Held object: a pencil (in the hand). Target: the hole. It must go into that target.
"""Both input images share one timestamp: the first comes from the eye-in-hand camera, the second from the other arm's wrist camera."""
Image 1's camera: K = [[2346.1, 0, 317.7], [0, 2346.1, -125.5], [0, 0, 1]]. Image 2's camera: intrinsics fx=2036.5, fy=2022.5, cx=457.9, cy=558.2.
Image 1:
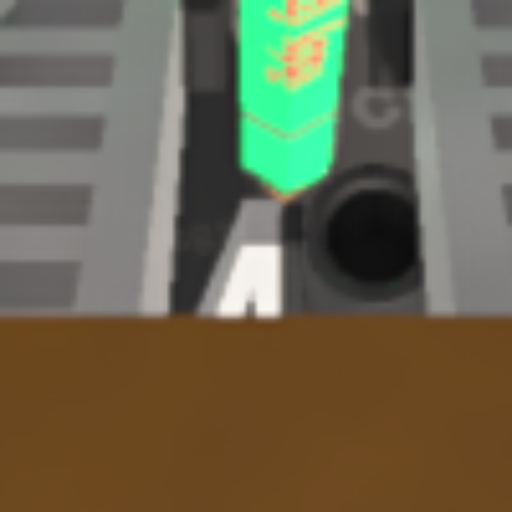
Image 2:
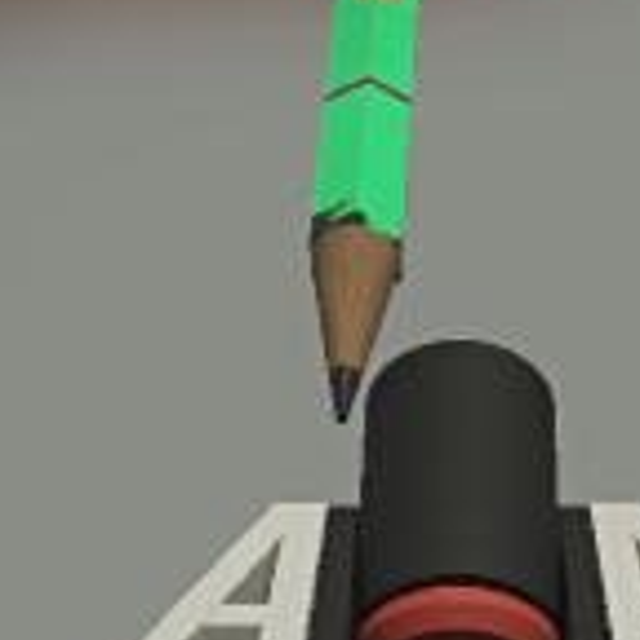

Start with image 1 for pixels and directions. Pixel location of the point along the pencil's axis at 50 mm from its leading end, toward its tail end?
(290, 34)

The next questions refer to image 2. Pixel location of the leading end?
(341, 419)

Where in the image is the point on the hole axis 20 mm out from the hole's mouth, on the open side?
(461, 230)

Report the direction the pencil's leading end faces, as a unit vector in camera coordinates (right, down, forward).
[-0.02, 0.73, -0.68]

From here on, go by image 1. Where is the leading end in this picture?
(283, 199)

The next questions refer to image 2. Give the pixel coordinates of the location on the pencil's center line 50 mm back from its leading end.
(376, 33)

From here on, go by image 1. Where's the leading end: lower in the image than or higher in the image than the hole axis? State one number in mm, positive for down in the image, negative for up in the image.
-2.8

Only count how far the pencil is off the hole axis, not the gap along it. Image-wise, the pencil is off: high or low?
High

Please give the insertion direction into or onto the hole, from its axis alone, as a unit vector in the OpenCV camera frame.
[-0.01, 0.37, 0.93]

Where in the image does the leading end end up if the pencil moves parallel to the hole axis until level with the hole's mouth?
(283, 203)

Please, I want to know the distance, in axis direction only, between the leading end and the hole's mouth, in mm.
1.5 mm

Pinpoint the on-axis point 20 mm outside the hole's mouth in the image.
(383, 180)

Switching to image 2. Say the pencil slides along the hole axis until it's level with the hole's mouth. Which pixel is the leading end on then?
(340, 434)

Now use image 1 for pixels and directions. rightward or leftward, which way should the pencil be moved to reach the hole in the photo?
rightward

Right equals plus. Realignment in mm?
8.4 mm

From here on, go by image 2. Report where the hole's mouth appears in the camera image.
(459, 407)

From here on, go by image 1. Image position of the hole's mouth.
(375, 234)

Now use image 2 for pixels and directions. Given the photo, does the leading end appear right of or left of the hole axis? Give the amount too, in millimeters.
Left, 8.3 mm

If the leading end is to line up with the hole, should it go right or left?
Right
